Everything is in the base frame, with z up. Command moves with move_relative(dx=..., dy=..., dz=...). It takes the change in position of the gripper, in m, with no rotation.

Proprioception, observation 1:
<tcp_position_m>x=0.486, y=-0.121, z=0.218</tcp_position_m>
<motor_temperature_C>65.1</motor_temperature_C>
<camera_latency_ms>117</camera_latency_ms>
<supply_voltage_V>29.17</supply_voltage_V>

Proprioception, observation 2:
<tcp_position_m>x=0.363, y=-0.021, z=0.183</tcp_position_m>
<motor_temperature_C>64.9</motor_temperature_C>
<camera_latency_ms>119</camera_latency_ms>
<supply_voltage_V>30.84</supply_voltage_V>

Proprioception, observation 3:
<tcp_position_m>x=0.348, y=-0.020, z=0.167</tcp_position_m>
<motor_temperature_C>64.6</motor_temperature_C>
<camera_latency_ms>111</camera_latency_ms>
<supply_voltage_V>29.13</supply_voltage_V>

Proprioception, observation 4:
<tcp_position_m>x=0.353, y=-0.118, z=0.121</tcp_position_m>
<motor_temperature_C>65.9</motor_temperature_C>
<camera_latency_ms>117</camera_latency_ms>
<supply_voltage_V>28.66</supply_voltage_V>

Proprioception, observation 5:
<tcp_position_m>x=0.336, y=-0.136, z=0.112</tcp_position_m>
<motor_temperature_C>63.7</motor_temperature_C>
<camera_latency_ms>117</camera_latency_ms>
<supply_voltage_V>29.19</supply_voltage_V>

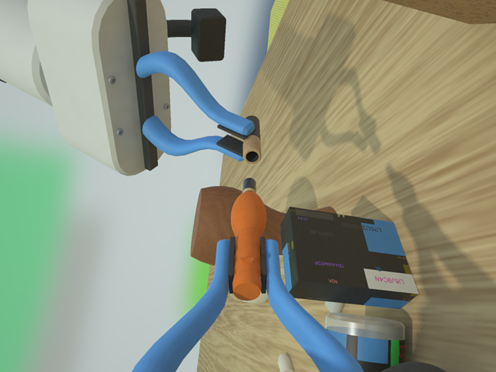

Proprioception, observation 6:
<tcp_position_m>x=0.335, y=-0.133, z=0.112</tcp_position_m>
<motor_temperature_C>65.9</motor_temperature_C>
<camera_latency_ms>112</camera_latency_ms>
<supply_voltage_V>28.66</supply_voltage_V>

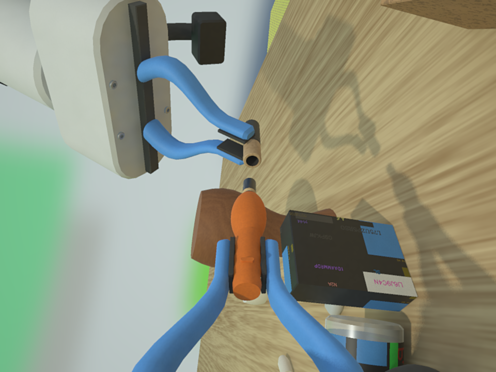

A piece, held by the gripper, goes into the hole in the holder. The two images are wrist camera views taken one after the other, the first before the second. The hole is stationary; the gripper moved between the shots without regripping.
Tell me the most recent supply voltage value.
28.66 V
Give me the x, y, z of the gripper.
x=0.335, y=-0.133, z=0.112
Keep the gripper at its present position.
move_relative(dx=0.000, dy=0.000, dz=0.000)
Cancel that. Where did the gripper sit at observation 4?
x=0.353, y=-0.118, z=0.121
